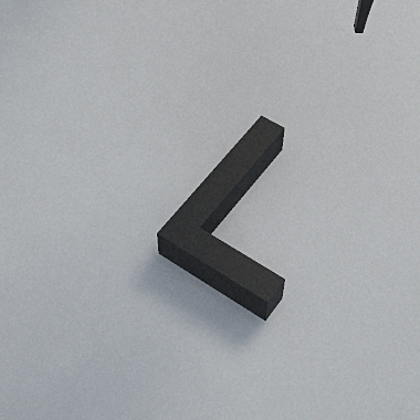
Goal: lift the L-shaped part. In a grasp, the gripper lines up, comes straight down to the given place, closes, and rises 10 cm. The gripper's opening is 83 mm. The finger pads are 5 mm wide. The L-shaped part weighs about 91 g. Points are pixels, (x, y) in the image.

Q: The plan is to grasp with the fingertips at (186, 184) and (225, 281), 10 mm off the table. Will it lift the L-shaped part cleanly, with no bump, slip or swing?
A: No
